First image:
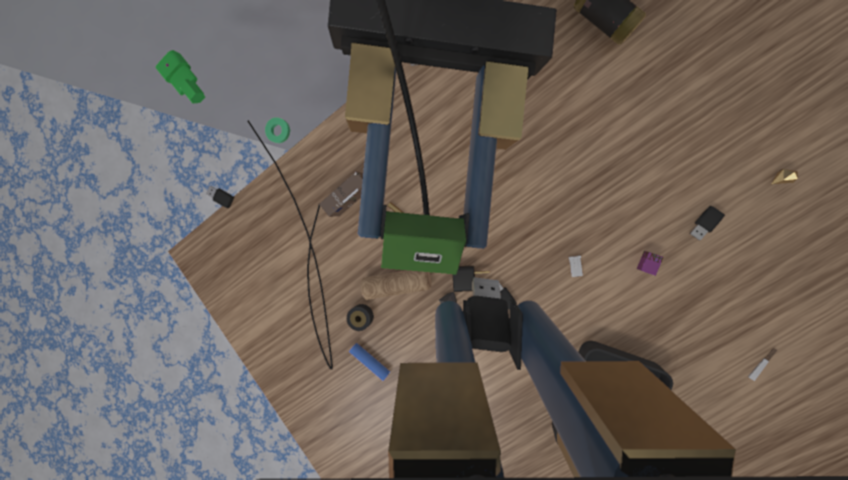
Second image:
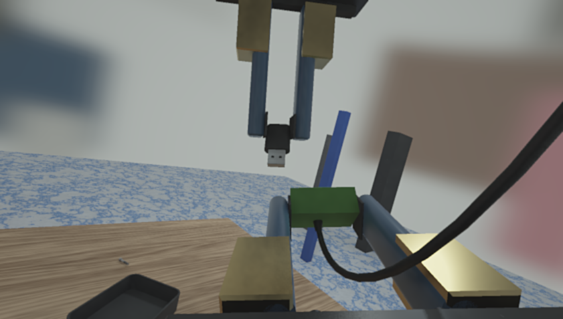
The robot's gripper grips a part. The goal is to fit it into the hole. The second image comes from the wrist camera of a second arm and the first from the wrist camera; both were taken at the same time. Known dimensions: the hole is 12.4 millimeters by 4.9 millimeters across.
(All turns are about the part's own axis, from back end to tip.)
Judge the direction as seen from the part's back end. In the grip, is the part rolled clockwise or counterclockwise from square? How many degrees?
clockwise, 8°

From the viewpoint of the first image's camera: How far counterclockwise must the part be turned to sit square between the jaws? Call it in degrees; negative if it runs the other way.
8
